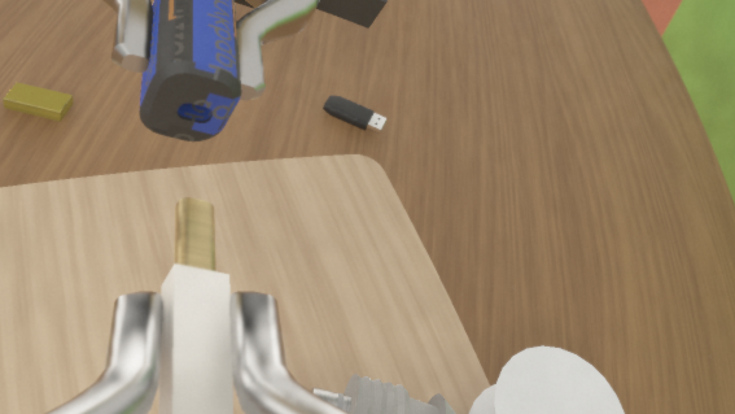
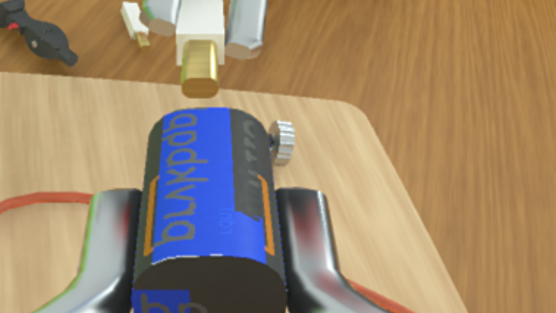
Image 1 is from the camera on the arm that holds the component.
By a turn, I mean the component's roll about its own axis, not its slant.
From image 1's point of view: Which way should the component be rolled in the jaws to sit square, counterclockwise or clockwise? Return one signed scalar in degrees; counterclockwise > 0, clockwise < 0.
20
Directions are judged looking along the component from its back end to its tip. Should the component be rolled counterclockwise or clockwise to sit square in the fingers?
counterclockwise
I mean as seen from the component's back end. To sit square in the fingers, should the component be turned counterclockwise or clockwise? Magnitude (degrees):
counterclockwise, 20°
